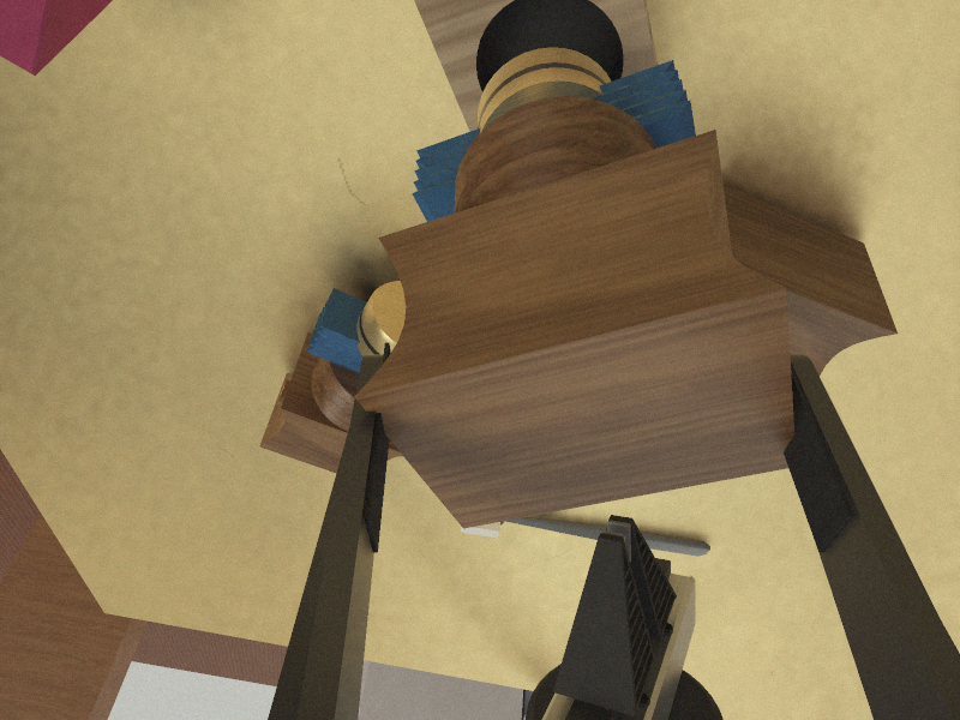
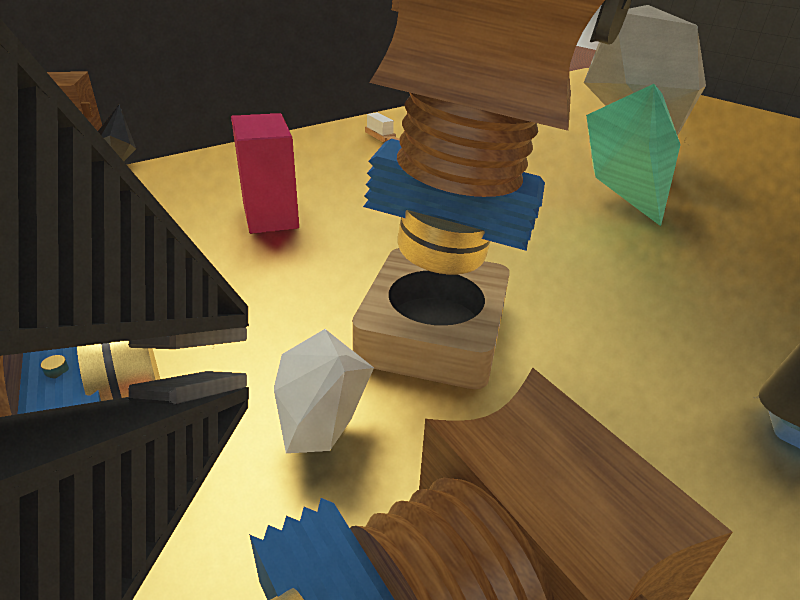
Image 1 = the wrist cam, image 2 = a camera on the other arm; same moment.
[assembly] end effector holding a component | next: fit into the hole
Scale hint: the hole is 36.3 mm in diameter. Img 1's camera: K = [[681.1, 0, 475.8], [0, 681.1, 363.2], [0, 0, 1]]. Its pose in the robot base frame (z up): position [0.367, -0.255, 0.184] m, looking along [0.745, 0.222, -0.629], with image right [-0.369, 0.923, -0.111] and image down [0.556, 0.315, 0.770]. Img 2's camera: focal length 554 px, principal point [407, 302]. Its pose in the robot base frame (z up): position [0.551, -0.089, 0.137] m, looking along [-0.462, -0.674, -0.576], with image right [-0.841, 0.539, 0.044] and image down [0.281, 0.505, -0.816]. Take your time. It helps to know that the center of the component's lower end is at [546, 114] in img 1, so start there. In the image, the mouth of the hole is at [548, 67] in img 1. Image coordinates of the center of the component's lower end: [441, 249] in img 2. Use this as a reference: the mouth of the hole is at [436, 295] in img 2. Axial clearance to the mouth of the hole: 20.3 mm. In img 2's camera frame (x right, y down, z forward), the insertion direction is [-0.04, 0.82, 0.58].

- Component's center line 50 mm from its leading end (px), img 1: [565, 254]
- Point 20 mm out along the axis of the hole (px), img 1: [544, 111]
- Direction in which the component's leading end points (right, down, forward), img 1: [0.00, -0.75, 0.66]
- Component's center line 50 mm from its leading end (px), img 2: [473, 108]
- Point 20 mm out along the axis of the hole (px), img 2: [440, 249]
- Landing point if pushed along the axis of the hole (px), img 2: [436, 297]
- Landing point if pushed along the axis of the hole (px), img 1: [550, 70]

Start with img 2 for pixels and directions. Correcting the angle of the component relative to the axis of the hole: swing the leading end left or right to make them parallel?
Right

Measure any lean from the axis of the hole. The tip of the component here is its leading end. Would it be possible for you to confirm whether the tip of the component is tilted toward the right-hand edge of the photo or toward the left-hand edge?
It is tilted toward the left-hand edge.

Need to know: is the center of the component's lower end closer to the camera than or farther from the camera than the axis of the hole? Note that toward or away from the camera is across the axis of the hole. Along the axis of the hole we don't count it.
Closer

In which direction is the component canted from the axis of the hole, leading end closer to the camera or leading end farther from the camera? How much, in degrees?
Farther, 1.3°

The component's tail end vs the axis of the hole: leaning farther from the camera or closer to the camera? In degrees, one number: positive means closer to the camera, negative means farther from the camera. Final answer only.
1.3

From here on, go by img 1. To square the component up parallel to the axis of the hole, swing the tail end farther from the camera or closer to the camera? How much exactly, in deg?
Farther, 2.2°

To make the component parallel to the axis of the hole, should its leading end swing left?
No
